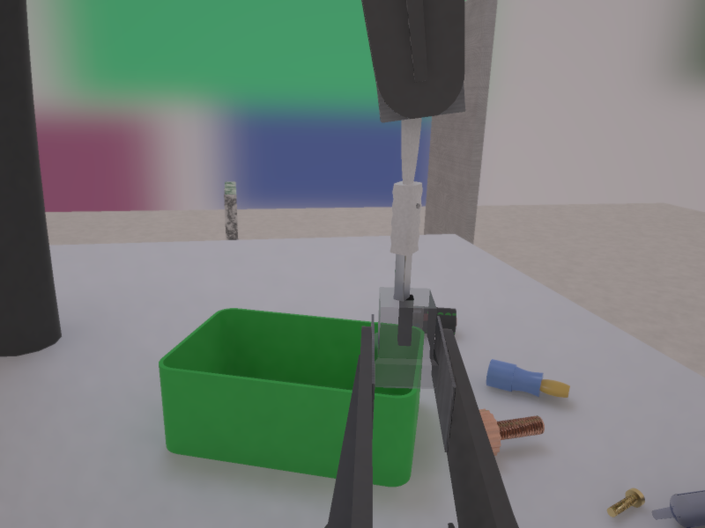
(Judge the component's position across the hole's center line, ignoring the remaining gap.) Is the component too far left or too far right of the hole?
left
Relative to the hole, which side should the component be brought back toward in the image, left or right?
Right
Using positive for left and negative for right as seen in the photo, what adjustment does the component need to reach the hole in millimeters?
-1.4 mm
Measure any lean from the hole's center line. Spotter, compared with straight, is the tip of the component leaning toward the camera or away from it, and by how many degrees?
Away from the camera, 2.7°
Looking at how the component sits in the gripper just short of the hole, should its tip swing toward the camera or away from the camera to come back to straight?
Its tip should swing 2.7° toward the camera.
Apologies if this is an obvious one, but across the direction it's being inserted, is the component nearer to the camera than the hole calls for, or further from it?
nearer
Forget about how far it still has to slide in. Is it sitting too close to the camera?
Yes
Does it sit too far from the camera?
No.
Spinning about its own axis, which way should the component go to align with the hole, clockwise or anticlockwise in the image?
It should go anticlockwise.
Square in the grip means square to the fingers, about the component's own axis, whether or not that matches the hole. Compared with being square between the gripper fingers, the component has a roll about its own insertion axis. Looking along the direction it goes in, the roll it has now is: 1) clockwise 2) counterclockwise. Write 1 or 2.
1
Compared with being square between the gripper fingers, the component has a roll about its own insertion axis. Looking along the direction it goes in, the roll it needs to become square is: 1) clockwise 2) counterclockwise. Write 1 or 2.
2
